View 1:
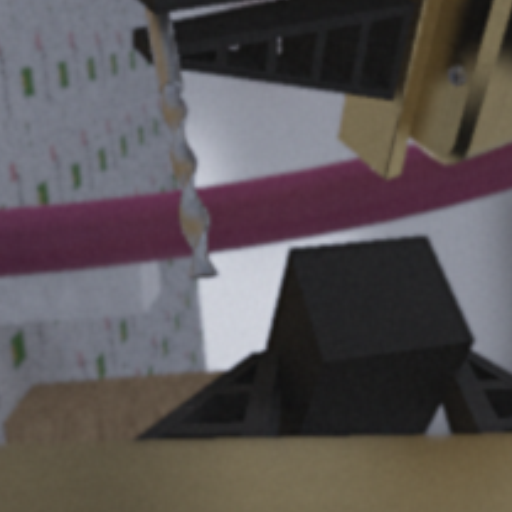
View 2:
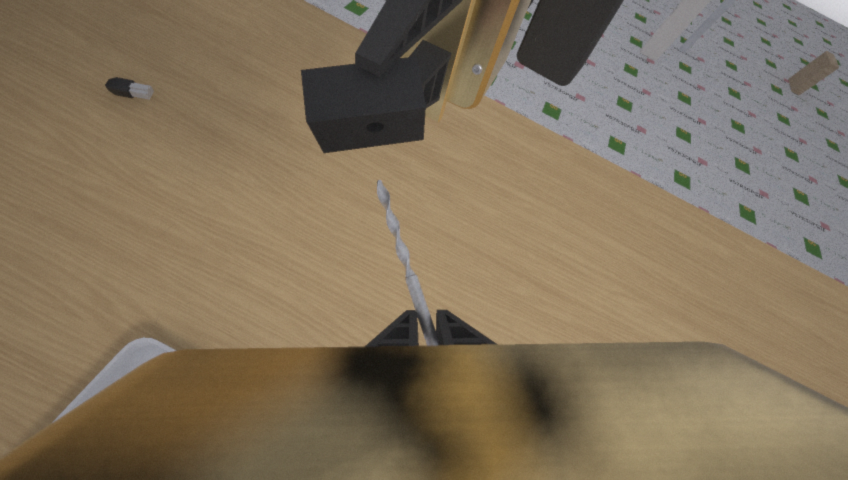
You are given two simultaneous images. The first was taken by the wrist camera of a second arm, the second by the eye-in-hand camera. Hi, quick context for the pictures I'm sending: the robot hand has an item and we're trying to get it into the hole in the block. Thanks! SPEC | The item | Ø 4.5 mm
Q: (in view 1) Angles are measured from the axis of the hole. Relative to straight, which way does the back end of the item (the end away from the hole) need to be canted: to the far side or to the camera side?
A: Far side
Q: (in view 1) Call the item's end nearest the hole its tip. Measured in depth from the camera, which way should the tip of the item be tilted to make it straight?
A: Toward the camera
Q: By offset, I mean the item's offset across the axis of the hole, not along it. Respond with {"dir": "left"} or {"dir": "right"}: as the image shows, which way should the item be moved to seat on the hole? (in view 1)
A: {"dir": "right"}
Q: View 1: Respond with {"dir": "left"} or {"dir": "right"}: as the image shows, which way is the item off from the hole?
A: {"dir": "left"}
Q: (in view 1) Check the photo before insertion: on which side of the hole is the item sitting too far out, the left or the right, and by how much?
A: The left, 20.2 mm
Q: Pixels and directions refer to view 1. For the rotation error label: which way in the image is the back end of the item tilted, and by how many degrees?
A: Right, 3°
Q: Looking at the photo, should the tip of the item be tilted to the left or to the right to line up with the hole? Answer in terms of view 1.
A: To the right.
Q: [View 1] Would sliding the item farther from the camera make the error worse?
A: No
